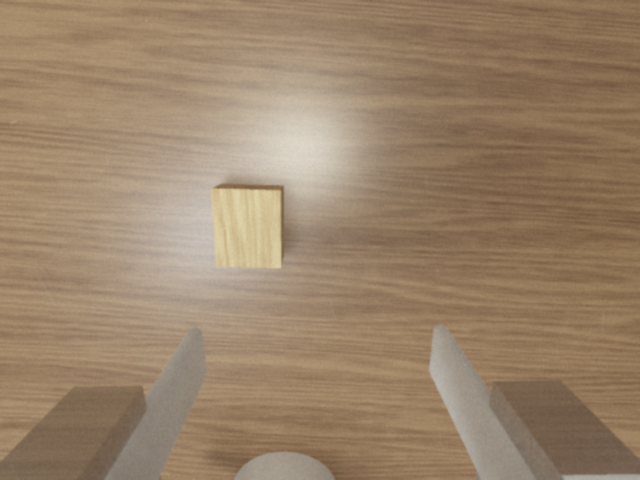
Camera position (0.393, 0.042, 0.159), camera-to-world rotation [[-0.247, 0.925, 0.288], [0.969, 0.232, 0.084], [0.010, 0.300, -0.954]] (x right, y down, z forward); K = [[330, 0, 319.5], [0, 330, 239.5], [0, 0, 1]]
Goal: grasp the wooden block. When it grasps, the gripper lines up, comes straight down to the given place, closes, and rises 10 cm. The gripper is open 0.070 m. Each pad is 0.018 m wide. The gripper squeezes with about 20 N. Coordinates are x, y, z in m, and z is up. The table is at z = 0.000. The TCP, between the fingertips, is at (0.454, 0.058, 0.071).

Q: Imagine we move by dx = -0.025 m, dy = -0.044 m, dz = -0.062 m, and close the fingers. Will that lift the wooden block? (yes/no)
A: yes
